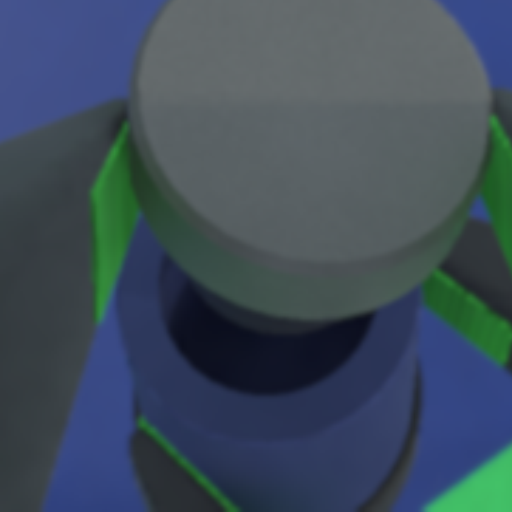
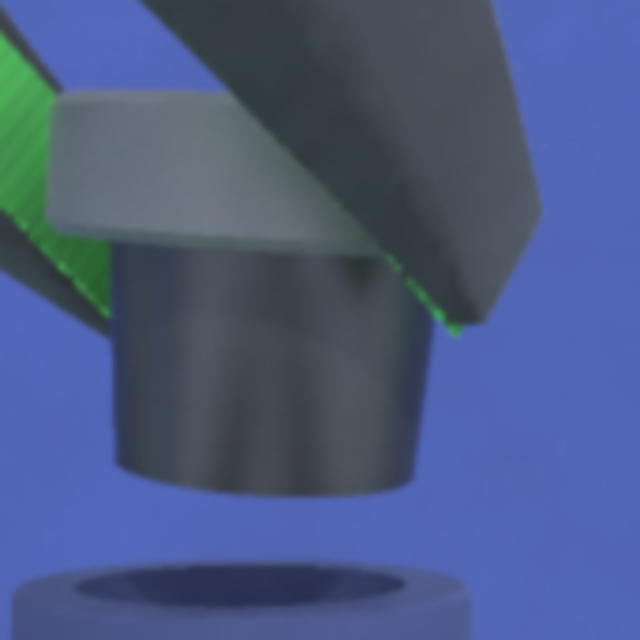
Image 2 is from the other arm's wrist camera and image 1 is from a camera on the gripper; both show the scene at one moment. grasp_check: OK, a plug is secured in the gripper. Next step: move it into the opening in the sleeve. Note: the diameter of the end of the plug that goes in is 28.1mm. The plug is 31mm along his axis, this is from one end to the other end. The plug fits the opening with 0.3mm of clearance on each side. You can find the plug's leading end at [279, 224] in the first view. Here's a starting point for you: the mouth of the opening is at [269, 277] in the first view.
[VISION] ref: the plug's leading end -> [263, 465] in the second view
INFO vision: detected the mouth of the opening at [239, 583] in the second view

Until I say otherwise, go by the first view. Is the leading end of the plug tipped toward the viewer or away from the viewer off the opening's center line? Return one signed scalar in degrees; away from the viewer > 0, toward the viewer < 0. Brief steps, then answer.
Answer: Leading end at [279, 224]
30 mm back along its center line: [314, 91]
If it were straight, that would be at [270, 80]
The difference has a component of 12.4 px toward the viewer
At about 8.03 px/mm, that's 12.4 / 8.03 = 1.5 mm
Its tail end leans asin(1.5 / 30) = 3° that way, so its leading end points away from the viewer
Answer: +3
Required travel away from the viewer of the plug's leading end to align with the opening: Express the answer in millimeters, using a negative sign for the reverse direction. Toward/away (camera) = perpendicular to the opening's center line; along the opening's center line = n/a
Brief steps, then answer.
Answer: The first view: leading end at [279, 224], opening at [269, 277]
The second view: leading end at [263, 465], opening at [239, 583]
Let g be the gap along the axis, d the offset away from the first view's camera, and s the offset to the right in the first view
s ≈ 1.8 mm
In the first view it looks 5.8 mm out along the axis: 0.44 g + 0.9 d - 0.01 s = 5.8
In the second view it looks 10.1 mm out along the axis: 0.99 g + 0.09 d - 0.09 s = 10.1
Solving: g = 10.2 mm, d = 1.5 mm
Answer: -1.5
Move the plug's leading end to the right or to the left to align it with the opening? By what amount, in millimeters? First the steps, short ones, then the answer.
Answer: Leading end at [279, 224], opening at [269, 277]
Gap along the axis ≈ 10.2 mm
Pushed straight in, it lands at [282, 264]
Its miss has a component of 13.8 px to the right
Scale that way ≈ 7.77 px/mm
Offset = 13.8 / 7.77 = 1.8 mm
Answer: left, 1.8 mm
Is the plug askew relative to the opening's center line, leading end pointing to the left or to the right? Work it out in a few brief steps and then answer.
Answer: Leading end at [279, 224]
30 mm back along its center line: [314, 91]
If it were straight, that would be at [270, 80]
The difference has a component of 42.8 px to the right
At about 9.35 px/mm, that's 42.8 / 9.35 = 4.6 mm
Its tail end leans asin(4.6 / 30) = 9° that way, so its leading end points to the left
Answer: left
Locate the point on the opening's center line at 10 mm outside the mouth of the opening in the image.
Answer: [266, 237]
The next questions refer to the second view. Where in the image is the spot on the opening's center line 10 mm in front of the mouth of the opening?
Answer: [237, 467]
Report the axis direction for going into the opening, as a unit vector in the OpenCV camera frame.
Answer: [0.01, 1.00, -0.06]
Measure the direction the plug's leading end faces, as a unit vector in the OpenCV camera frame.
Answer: [-0.05, 0.99, 0.09]
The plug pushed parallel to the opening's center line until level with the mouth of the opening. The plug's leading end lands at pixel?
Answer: [265, 583]
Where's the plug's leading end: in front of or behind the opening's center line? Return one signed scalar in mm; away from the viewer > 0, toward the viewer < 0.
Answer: -0.3
